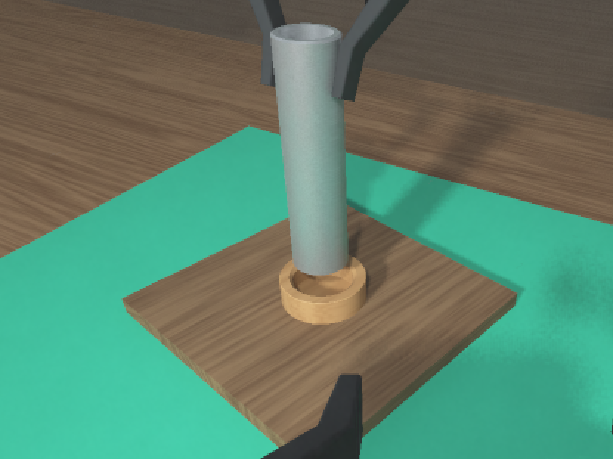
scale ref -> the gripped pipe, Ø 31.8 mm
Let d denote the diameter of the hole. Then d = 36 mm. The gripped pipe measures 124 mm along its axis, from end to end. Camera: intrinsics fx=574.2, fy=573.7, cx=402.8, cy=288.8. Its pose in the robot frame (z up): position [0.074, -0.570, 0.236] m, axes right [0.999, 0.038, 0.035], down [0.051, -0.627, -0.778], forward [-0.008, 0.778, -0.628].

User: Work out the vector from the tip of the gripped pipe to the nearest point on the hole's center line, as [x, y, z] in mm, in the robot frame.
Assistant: [0.6, 0.2, 0.0]

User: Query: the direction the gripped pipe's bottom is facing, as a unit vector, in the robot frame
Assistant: [0.00, -0.01, -1.00]

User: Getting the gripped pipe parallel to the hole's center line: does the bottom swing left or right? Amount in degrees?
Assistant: 0°

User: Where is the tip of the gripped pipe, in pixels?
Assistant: (320, 258)

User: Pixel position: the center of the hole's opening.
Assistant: (323, 275)

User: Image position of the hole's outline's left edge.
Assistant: (292, 277)

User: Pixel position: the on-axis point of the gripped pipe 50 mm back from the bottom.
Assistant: (315, 181)

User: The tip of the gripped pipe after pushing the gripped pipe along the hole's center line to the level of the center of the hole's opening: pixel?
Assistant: (321, 275)

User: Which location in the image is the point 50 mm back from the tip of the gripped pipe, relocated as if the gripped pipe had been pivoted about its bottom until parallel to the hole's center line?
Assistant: (315, 181)
